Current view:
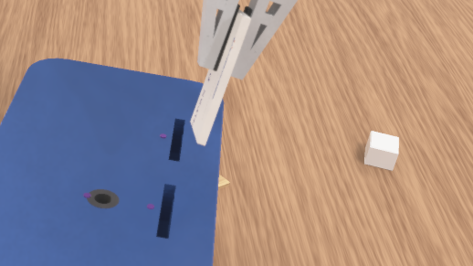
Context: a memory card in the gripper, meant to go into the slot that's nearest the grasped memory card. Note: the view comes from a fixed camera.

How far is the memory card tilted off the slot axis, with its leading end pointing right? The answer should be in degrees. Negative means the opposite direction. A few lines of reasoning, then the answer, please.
Leading end at (197,133)
30 mm back along its center line: (238,19)
If it were straight, that would be at (219,24)
The difference has a component of 18.5 px right
At about 4.18 px/mm, that's 18.5 / 4.18 = 4.4 mm
Its tail end leans asin(4.4 / 30) = 8° that way, so its leading end points left
Final answer: -8
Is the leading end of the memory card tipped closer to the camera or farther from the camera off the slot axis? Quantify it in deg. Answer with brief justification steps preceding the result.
If it were straight, the memory card would be seen about 60° from end-on
It's seen about 79° from end-on
Its tail end leans 79 - 60 = 19° farther from the camera, so its leading end points closer to the camera
Final answer: 19° closer
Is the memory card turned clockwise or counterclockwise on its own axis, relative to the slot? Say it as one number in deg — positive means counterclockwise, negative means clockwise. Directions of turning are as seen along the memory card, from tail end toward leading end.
3
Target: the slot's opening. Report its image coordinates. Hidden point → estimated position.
(166,210)
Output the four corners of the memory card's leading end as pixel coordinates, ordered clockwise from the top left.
(190,122), (197,124), (205,146), (196,143)
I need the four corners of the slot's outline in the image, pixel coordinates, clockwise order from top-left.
(164,183), (176,185), (168,238), (156,236)
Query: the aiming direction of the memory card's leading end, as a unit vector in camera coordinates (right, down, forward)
[-0.31, 0.91, 0.28]
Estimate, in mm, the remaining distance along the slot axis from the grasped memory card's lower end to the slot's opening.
26.0 mm
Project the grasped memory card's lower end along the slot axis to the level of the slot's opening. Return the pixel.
(180,214)
